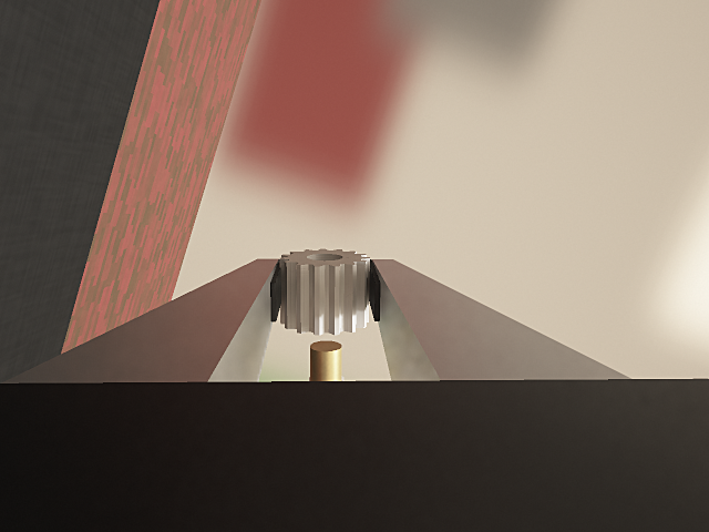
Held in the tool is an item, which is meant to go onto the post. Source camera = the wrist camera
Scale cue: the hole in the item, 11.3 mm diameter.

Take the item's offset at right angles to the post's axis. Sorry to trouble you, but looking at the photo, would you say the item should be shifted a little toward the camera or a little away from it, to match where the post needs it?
toward
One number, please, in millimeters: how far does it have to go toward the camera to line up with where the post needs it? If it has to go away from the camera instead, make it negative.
+2.2 mm
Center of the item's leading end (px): x=324, y=321
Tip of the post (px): x=326, y=346
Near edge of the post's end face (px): x=326, y=351
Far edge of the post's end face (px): x=326, y=340
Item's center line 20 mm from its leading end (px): x=324, y=260
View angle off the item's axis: 72.4 degrees
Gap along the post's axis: 7.6 mm
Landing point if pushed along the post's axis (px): x=324, y=343
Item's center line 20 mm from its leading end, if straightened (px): x=324, y=260
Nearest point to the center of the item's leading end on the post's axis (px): x=326, y=323
